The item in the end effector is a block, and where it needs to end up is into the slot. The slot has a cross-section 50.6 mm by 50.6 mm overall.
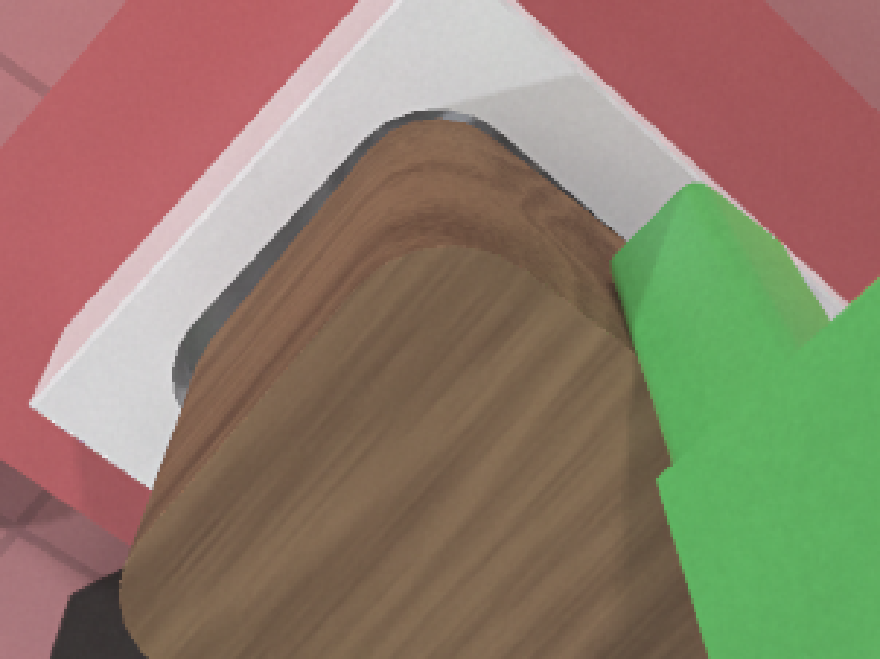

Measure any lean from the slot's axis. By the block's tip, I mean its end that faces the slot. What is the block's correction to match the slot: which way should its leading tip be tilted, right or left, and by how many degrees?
Left, 3 degrees
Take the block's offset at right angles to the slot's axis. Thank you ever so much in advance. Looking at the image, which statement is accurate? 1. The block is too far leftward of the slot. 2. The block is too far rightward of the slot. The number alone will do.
2
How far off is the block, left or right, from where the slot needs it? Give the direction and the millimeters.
1.4 mm right
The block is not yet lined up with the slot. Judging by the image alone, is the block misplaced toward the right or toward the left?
Toward the right
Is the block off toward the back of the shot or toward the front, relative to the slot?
Toward the front
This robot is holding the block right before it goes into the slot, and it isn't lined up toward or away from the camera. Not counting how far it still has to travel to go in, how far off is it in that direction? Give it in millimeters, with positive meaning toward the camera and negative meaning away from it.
+1.1 mm
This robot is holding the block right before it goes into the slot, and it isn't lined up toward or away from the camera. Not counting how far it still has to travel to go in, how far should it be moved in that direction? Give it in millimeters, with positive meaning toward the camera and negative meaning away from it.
-1.1 mm
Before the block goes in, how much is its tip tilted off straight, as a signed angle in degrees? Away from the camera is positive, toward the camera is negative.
+2°
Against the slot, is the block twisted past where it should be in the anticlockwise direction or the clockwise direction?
anticlockwise
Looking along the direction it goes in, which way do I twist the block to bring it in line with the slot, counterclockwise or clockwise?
Twist it 3° clockwise.
